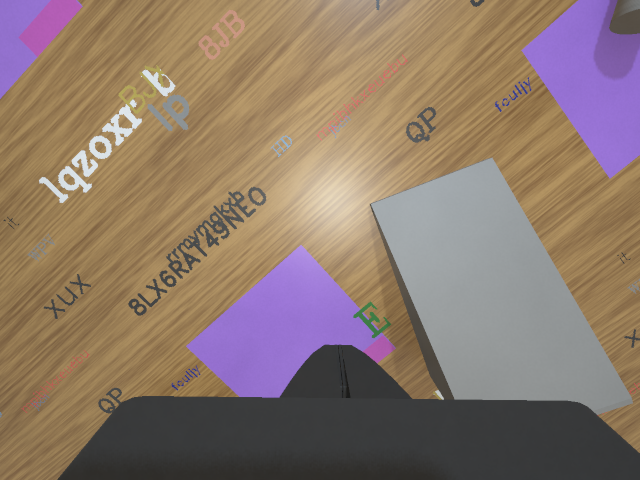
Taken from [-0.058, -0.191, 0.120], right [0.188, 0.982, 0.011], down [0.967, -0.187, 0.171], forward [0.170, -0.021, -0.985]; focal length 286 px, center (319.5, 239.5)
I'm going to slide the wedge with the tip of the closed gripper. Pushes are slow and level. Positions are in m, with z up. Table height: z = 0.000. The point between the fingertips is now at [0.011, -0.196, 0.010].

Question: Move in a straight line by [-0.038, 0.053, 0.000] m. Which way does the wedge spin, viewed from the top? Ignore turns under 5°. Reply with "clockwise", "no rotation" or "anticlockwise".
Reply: clockwise

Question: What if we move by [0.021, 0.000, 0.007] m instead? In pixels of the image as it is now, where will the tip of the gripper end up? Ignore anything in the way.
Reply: [347, 412]
